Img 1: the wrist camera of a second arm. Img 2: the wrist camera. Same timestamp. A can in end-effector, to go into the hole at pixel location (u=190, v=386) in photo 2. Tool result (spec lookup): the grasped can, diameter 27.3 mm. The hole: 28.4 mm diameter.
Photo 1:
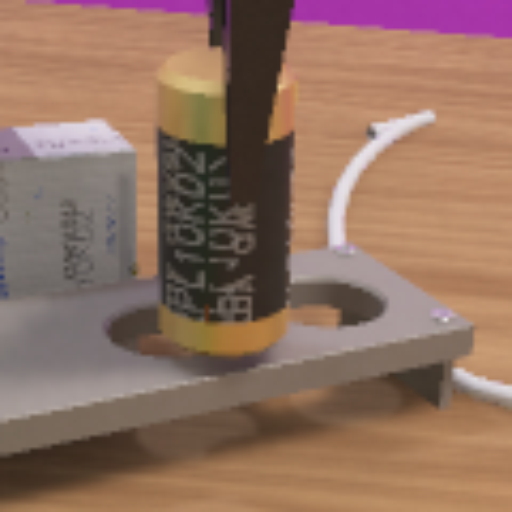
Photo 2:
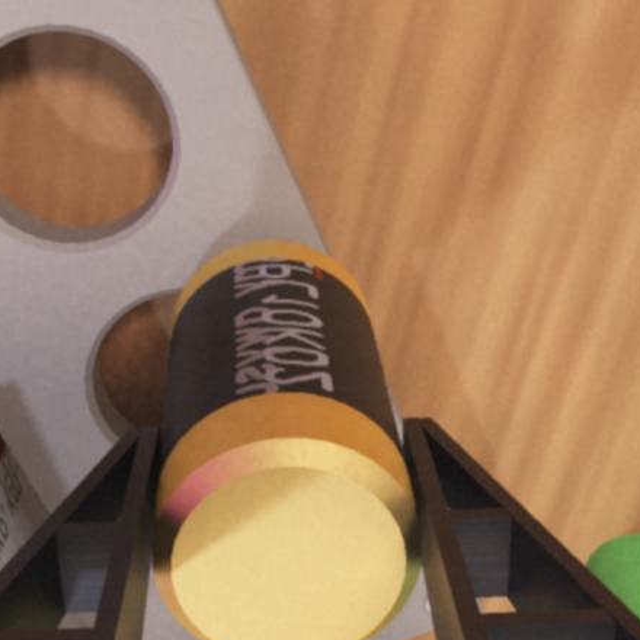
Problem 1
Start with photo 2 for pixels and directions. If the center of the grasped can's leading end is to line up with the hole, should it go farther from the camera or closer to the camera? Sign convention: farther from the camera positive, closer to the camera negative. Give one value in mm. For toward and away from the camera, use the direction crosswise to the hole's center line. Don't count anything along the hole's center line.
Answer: 11.4
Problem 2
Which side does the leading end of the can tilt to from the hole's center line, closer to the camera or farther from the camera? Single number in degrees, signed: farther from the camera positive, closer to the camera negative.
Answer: -0.6
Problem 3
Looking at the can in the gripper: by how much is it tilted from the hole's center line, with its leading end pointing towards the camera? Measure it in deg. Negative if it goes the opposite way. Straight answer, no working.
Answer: 0.6
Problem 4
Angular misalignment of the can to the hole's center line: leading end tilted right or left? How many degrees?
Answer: 1.3° left
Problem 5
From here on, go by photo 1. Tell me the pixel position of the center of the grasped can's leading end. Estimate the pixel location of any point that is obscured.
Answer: (224, 332)
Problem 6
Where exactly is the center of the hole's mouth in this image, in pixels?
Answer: (172, 327)
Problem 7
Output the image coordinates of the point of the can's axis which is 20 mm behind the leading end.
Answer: (224, 246)
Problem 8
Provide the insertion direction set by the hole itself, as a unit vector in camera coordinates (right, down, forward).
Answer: [-0.05, 0.86, 0.51]
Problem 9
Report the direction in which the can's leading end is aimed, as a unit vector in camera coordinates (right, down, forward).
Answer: [-0.04, 0.85, 0.53]
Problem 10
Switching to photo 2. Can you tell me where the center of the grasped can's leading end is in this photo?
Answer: (271, 328)
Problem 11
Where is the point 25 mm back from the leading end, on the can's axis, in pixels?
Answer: (277, 413)
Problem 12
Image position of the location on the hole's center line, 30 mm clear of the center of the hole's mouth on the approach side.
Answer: (179, 492)
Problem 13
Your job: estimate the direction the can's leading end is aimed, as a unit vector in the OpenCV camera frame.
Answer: [-0.06, -0.47, 0.88]
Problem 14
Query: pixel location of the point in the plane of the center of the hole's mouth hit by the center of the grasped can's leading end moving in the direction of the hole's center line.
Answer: (271, 317)
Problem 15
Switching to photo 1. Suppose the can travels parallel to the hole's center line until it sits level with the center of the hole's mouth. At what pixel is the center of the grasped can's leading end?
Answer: (223, 350)
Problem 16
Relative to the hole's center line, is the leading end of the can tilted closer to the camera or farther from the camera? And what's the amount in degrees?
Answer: 1.2° farther
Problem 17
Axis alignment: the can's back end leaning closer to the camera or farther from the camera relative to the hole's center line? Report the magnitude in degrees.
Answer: 1.2° closer
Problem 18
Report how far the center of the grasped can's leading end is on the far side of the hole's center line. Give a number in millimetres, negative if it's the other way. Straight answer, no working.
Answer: -11.1
